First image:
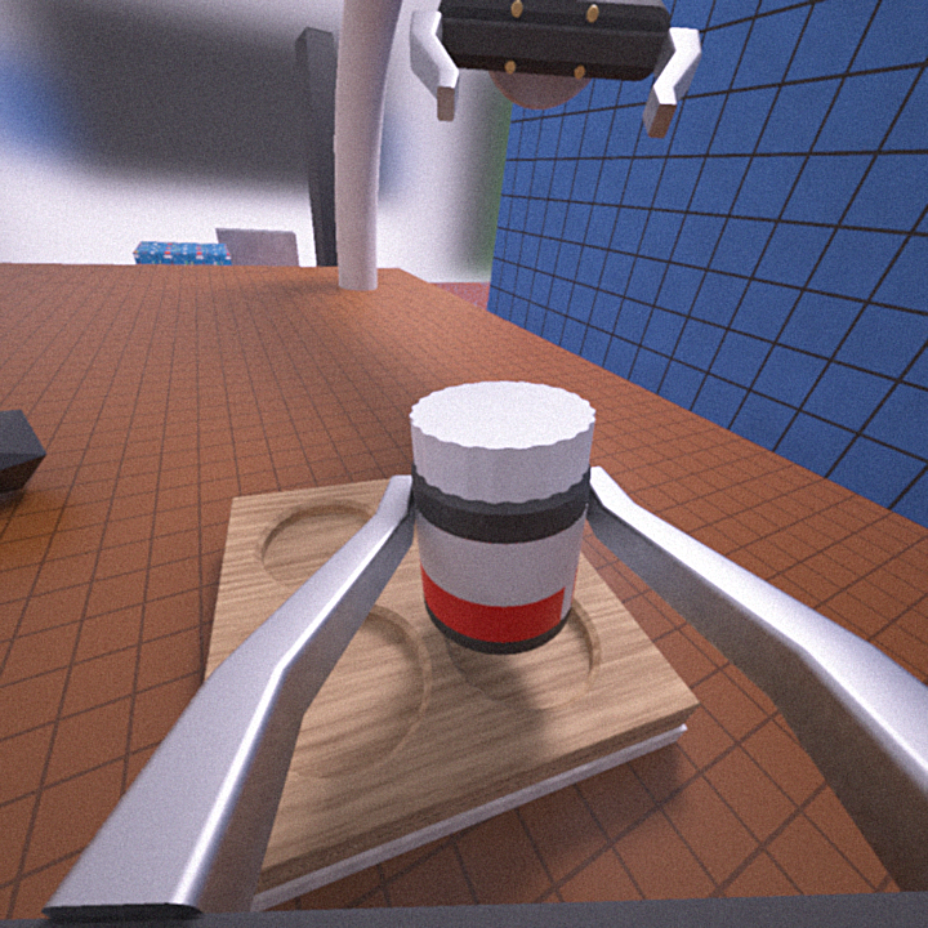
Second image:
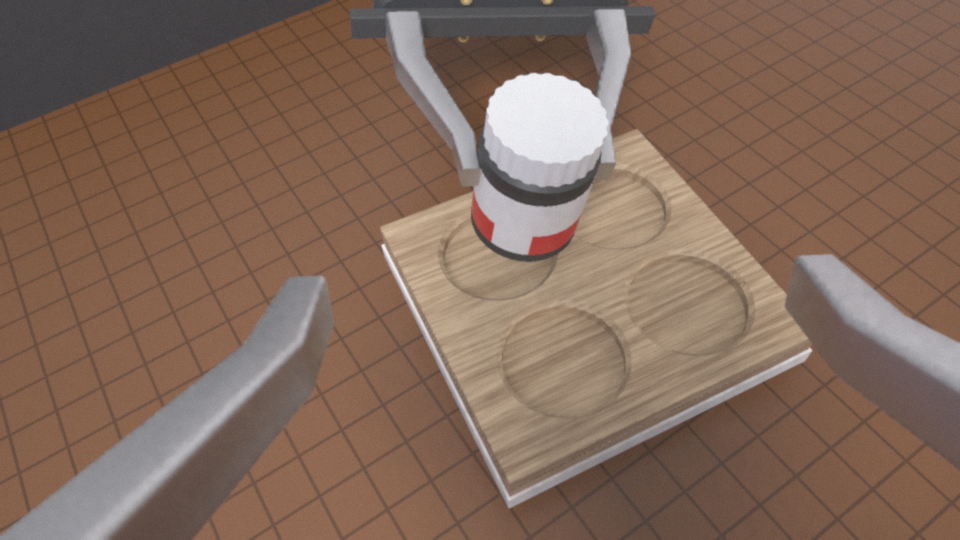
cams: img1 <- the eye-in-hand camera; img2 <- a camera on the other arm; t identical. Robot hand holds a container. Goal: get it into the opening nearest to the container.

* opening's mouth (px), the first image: [521, 630]
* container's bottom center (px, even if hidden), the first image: [496, 595]
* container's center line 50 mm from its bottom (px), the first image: [499, 445]
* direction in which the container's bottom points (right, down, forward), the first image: [0.04, 0.87, 0.50]
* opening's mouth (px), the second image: [497, 250]
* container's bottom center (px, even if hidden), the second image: [522, 219]
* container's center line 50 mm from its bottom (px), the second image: [543, 135]
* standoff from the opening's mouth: 17 mm
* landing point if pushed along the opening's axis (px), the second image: [522, 245]
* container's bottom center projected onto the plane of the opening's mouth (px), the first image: [488, 630]

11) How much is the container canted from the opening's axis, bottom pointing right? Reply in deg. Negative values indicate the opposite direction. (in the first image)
8

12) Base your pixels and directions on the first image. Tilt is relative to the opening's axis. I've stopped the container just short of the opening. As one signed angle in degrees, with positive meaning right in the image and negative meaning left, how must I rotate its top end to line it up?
8°

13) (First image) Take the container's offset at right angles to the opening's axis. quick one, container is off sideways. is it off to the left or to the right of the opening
to the left

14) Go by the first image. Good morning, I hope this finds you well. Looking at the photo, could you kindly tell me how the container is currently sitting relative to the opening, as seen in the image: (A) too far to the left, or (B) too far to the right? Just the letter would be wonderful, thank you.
A

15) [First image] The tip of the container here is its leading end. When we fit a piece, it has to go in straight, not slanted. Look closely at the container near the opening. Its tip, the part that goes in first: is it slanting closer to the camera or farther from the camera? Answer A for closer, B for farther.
A

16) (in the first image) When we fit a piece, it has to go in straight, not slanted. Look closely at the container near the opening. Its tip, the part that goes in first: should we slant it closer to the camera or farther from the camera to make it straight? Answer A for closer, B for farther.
B

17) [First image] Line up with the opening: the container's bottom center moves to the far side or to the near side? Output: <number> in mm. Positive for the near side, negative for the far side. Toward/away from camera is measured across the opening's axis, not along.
-4

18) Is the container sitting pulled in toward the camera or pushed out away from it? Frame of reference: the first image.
Pulled in toward the camera, 4 mm.

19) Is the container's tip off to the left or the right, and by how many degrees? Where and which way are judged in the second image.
The left, 8°

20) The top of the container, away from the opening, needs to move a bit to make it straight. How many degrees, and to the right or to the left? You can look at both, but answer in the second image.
8° to the left
